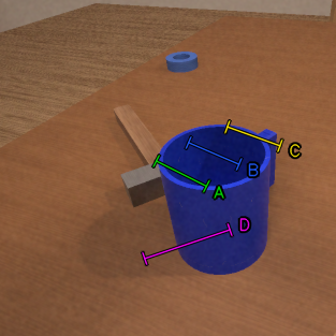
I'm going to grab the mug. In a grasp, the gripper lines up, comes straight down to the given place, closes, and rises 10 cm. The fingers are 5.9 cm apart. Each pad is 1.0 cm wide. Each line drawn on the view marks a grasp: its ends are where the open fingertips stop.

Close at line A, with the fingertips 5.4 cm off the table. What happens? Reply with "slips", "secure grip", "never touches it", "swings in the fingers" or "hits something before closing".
secure grip
